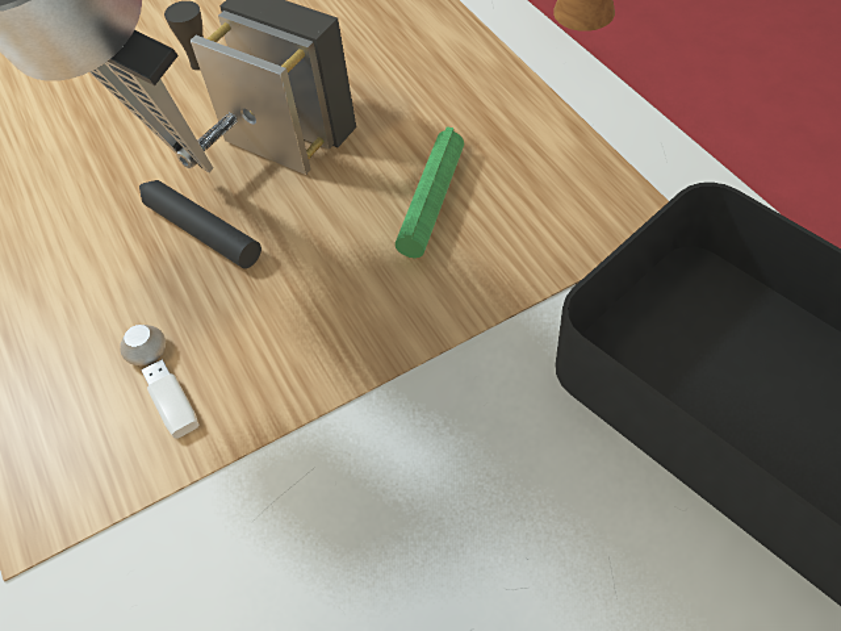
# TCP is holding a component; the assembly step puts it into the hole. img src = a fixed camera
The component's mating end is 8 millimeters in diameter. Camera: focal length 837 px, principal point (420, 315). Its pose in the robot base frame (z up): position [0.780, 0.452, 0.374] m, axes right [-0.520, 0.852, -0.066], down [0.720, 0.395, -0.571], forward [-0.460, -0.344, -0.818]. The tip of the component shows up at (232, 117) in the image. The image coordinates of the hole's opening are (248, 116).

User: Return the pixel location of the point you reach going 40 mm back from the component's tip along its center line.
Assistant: (187, 157)
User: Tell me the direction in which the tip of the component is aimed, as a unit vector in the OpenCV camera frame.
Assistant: [0.57, -0.69, 0.44]
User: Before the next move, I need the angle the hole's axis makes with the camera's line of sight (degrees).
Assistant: 60 deg
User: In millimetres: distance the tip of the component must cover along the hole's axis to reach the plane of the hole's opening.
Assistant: 1 mm
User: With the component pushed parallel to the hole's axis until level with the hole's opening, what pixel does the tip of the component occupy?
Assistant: (234, 116)
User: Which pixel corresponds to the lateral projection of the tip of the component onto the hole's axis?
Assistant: (246, 117)
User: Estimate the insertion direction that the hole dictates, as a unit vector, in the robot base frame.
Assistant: [-1.00, 0.00, 0.00]
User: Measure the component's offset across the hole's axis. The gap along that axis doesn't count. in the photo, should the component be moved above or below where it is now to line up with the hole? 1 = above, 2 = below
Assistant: 2
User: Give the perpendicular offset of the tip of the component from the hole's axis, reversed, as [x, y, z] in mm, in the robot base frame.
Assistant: [0.0, 12.5, 5.1]
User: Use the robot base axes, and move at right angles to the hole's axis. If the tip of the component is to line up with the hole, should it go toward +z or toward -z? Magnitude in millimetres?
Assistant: +z, 5 mm
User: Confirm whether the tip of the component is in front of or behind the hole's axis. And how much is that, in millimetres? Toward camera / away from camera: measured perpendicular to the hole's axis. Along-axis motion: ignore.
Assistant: behind, 12 mm
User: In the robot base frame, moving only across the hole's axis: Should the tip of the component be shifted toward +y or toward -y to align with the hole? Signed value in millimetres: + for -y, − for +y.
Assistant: -13
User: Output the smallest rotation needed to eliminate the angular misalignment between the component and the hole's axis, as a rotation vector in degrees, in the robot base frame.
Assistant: [0, 0, 3]
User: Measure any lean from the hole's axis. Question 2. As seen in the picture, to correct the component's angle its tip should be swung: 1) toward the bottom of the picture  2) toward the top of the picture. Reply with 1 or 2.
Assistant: 2
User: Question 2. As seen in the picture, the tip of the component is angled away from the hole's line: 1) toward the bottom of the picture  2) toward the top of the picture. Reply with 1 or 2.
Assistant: 1
